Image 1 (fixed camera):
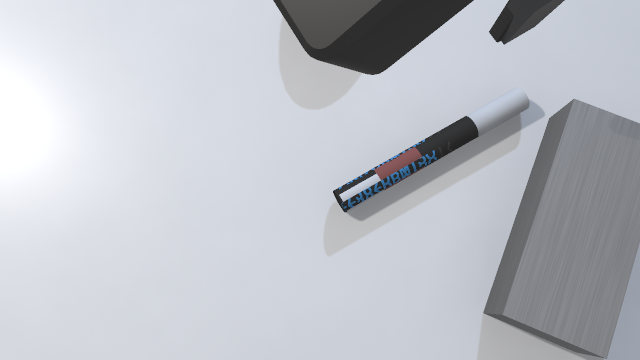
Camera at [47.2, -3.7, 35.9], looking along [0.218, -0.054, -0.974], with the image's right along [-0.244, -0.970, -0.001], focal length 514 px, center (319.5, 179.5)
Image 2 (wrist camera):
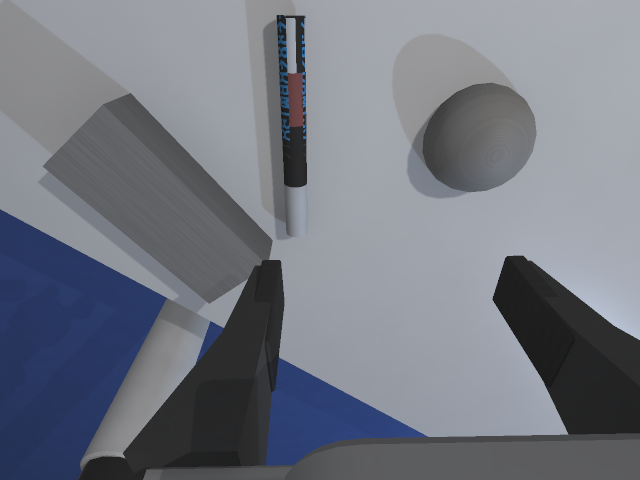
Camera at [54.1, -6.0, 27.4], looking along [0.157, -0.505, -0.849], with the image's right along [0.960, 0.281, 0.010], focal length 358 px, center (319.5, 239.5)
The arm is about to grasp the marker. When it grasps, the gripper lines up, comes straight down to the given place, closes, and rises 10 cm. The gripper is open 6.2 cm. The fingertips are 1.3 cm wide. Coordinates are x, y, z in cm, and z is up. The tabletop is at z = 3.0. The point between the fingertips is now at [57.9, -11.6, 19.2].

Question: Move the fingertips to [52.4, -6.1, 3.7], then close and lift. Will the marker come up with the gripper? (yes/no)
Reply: yes

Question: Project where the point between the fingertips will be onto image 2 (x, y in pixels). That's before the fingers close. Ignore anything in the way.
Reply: [285, 8]

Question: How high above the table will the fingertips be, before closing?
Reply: 0.7 cm

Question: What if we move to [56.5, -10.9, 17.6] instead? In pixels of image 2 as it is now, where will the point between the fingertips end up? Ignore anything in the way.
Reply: [347, 222]

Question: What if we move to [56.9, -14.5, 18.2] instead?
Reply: [326, 318]

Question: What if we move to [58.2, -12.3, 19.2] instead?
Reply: [389, 299]

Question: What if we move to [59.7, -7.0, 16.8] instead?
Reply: [494, 119]

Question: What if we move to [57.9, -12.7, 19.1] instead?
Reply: [375, 304]

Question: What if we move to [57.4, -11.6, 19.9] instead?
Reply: [375, 289]
